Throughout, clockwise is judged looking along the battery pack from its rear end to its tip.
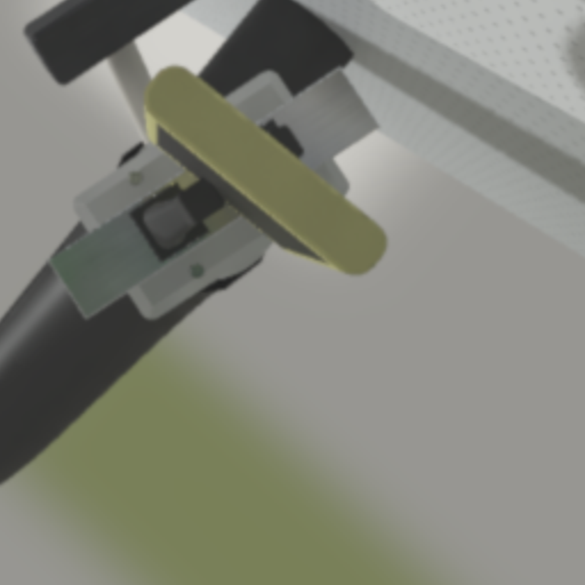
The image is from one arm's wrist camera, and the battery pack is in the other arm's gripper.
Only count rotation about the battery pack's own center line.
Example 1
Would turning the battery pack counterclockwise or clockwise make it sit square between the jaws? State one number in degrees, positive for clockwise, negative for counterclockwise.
-17
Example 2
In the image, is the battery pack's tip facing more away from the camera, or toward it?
Toward
